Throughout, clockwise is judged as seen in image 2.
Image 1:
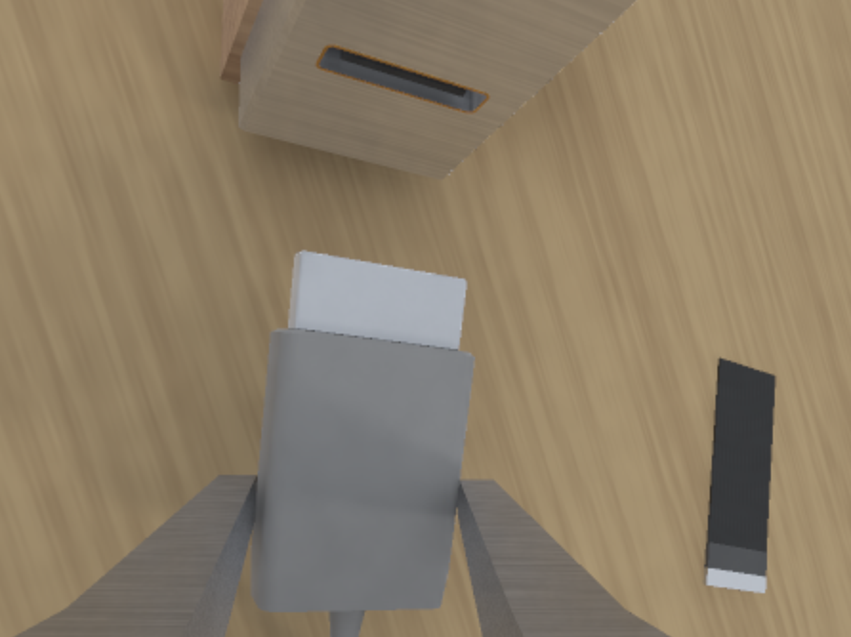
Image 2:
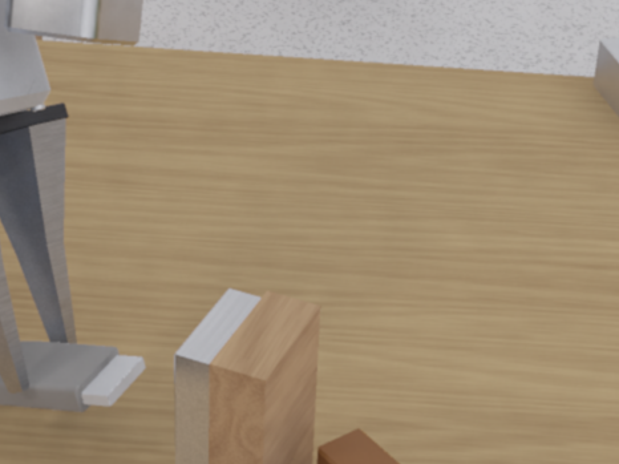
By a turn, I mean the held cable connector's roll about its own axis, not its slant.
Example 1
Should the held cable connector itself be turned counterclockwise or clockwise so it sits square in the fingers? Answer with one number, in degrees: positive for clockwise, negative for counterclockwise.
18
